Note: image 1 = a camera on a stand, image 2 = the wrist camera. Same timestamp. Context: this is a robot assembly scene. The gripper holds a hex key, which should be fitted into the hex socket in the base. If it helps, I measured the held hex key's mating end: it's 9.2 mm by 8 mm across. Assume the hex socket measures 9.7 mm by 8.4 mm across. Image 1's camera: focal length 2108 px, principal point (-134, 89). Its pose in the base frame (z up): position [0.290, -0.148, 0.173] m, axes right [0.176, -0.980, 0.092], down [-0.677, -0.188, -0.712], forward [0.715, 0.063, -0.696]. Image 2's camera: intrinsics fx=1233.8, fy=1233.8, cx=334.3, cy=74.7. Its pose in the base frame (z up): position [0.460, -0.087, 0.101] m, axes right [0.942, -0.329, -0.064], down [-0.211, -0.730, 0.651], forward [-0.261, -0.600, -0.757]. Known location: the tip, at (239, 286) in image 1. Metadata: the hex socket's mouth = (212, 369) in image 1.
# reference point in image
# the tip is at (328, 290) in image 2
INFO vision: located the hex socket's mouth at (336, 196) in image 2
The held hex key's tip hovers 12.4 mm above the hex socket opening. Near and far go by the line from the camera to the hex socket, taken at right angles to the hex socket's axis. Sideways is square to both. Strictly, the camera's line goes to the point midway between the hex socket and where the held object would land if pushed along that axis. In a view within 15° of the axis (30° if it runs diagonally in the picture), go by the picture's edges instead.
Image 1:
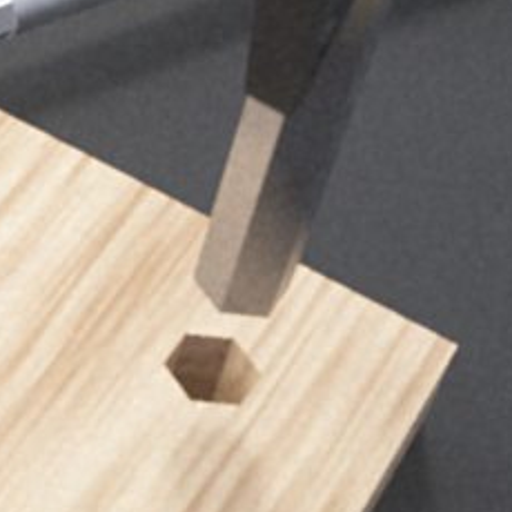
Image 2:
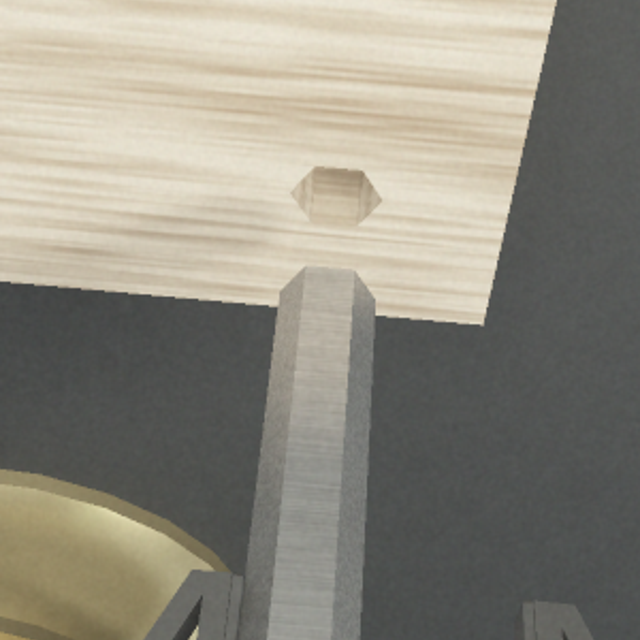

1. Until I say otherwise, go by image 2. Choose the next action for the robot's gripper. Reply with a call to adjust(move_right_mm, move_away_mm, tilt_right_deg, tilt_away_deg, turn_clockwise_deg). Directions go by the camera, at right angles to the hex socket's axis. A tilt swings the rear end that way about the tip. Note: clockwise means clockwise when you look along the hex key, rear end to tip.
adjust(0.0, 0.0, 0, 0, 0)
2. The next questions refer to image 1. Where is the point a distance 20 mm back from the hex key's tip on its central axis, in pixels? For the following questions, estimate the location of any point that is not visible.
(289, 137)
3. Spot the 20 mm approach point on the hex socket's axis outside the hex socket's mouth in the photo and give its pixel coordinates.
(257, 232)
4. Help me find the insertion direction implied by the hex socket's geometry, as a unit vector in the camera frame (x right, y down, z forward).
[-0.09, 0.71, 0.70]
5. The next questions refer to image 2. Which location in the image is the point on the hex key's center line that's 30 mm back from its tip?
(302, 593)
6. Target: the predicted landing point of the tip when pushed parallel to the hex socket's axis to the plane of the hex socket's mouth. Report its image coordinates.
(336, 196)
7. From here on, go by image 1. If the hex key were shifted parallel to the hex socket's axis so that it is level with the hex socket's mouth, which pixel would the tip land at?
(212, 369)
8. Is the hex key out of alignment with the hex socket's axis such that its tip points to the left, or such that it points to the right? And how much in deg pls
0 degrees
